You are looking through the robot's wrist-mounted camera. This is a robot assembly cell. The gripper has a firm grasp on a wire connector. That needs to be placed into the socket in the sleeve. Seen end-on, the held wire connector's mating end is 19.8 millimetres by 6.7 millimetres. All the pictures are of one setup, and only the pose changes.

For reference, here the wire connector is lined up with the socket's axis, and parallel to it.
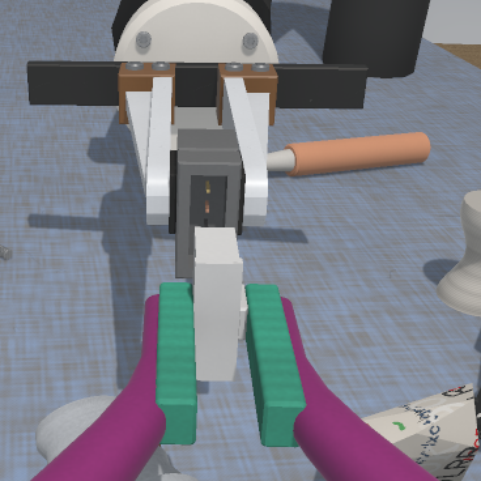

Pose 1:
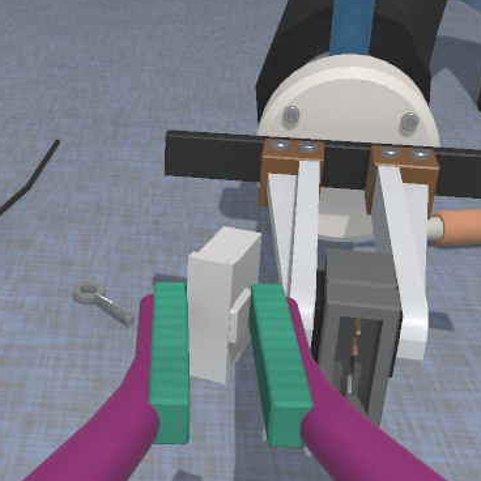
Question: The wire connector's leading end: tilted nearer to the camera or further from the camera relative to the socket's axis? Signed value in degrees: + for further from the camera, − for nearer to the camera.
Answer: 1

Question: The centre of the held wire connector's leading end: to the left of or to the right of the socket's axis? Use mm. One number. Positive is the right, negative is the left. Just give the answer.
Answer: -20.8

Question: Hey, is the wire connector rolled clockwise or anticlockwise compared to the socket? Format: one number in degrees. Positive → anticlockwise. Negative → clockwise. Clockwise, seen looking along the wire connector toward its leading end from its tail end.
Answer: 0

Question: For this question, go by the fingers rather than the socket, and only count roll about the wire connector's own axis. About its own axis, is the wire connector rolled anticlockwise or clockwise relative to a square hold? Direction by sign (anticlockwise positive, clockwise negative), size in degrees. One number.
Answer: 0

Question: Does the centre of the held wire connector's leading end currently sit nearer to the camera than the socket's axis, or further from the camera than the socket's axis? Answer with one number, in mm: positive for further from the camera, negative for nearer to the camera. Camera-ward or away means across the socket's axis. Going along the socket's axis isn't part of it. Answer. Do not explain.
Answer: -16.1

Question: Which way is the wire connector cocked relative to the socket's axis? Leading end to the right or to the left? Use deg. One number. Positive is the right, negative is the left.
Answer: 13

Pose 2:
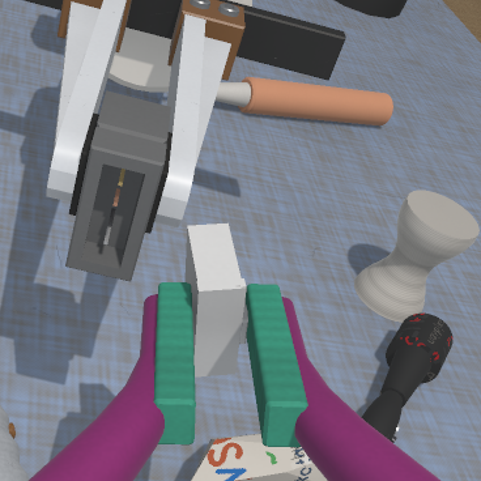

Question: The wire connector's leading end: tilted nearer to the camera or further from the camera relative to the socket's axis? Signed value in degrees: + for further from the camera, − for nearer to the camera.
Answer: -9

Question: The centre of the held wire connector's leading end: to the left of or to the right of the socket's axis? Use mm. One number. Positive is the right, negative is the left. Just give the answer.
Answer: 16.8

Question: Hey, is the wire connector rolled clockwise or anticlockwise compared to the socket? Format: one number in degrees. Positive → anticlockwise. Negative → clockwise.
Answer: 14

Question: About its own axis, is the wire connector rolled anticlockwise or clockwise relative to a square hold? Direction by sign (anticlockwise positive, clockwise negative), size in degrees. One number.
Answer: 0

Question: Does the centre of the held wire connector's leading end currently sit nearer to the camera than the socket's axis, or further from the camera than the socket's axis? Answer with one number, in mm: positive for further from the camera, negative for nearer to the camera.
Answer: 4.3

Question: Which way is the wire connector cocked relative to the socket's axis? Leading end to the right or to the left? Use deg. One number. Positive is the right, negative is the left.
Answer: -10

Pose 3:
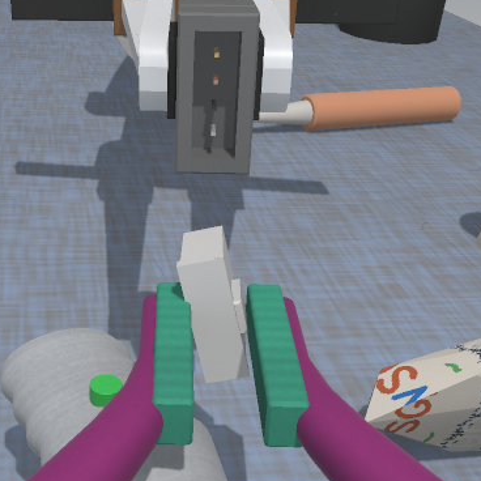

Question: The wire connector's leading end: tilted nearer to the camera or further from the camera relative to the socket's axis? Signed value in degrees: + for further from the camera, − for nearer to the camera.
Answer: 2

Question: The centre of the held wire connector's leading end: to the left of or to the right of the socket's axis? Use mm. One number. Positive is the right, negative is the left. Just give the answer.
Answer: -2.8

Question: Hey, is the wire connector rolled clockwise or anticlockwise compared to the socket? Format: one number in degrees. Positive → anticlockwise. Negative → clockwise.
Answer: 14

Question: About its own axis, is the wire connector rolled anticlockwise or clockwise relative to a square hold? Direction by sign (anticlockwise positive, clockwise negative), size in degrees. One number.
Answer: 14

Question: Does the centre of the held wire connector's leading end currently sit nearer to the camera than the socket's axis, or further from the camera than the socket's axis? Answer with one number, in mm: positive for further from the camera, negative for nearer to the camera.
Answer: 31.1

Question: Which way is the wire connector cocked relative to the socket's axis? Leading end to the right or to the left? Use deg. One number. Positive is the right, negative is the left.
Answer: 2

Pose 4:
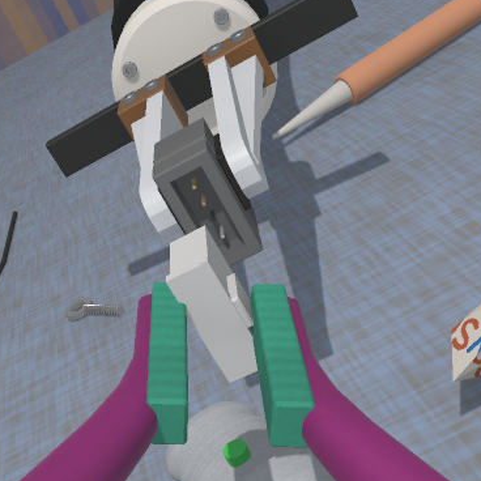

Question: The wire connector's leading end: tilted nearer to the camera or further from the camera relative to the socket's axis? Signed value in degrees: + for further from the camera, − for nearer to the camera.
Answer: 0

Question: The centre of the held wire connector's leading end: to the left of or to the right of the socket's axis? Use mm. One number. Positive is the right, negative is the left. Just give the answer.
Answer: 0.0

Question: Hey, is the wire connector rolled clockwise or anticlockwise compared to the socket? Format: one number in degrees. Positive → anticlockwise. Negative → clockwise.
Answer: 0

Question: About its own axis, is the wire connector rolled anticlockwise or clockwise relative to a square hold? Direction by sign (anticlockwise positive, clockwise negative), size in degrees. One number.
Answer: 30

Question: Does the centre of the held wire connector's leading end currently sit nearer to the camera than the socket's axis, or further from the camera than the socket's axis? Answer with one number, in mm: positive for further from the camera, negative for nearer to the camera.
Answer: 0.2

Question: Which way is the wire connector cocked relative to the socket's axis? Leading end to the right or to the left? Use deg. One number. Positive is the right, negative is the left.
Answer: 0

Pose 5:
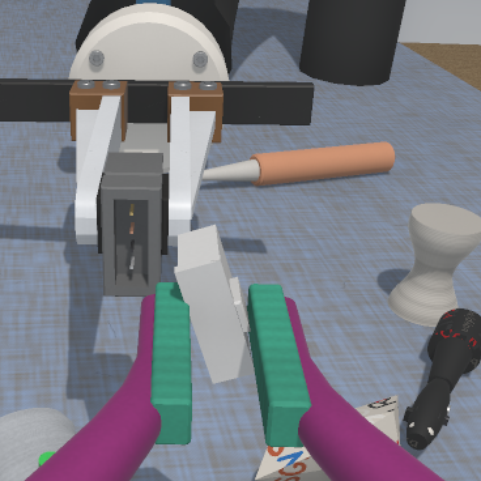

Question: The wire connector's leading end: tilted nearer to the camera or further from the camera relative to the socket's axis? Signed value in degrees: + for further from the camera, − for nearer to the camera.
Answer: 0

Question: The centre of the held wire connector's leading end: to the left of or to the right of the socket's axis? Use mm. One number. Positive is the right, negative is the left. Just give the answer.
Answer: 15.6

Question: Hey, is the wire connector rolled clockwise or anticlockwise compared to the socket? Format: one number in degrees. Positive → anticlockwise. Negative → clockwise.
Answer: 18

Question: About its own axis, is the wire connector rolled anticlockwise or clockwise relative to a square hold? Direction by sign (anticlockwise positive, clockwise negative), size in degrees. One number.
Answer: 18

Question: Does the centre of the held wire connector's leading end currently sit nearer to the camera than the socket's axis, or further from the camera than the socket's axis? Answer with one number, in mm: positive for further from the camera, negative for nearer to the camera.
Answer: -7.1

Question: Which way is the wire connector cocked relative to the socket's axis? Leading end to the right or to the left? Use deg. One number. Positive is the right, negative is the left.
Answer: 0

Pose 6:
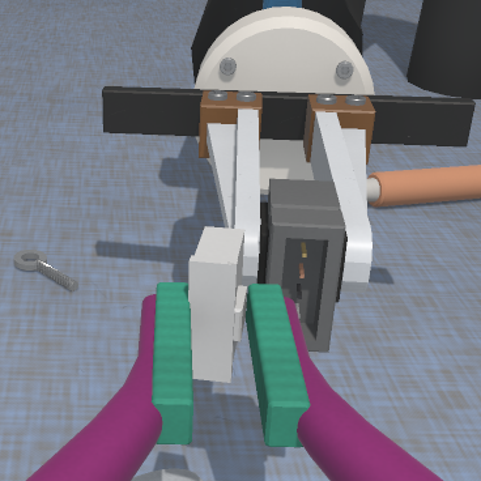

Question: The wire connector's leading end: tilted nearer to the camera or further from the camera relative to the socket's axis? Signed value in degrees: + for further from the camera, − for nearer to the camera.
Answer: 1

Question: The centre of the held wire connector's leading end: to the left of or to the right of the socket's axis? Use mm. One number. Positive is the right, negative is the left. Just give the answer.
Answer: -13.7

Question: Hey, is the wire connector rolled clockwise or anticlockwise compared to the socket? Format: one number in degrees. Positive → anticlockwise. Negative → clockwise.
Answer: 1

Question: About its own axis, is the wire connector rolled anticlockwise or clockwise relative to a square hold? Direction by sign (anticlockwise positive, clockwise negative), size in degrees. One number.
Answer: 1

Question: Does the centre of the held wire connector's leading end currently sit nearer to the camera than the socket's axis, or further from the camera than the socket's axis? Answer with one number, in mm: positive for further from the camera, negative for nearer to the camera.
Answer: -4.5

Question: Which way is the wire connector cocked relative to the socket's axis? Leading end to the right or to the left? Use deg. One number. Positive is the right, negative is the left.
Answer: 5

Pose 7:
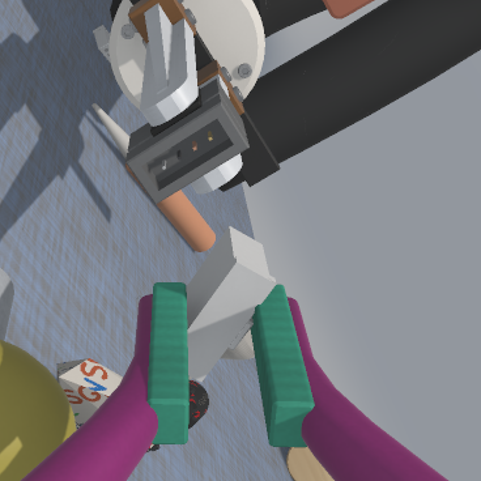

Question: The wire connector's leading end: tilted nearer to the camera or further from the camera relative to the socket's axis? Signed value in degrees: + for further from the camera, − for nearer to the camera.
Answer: 0

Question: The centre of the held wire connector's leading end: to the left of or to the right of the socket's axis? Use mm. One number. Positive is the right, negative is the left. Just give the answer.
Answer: 3.7

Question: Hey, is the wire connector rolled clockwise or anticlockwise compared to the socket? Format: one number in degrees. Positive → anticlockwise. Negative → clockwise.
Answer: 26

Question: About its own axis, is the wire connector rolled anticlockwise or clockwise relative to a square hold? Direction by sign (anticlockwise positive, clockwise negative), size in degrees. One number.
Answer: -30

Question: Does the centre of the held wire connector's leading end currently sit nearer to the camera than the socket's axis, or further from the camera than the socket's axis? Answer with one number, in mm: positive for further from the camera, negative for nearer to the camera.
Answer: 6.0

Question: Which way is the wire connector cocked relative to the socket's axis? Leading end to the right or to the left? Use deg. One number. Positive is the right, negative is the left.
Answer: 0
